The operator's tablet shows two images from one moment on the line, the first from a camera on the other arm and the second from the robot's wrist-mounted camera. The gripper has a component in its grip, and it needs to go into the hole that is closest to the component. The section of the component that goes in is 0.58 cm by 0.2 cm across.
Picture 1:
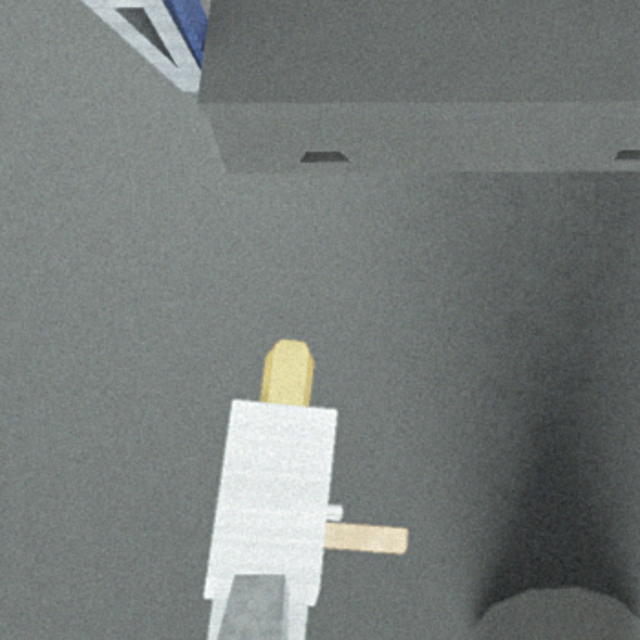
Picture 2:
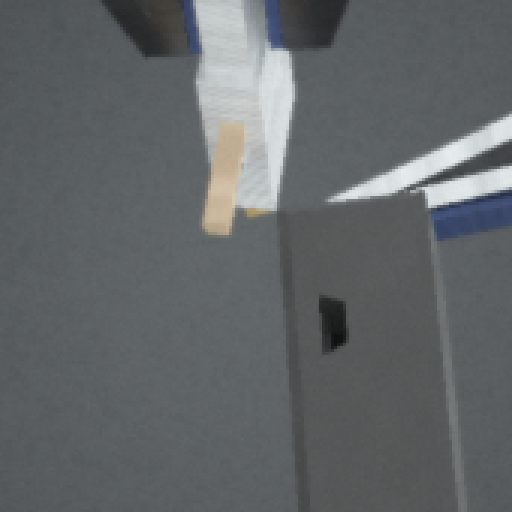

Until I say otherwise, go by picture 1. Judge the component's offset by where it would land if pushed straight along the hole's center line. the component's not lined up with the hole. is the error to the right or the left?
to the left
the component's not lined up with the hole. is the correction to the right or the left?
to the right
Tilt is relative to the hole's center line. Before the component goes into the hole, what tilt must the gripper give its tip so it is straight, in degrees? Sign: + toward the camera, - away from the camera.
+5.0°
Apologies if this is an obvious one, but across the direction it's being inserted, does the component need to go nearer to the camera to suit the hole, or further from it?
nearer
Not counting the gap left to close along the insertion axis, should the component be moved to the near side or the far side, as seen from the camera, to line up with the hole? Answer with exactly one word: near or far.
near
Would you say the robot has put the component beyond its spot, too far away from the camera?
Yes
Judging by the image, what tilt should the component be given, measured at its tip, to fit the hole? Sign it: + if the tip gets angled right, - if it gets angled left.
-1.8°
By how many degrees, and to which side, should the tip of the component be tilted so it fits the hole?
1.8° to the left
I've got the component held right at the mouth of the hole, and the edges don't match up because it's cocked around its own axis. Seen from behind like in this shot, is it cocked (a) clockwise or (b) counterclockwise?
a
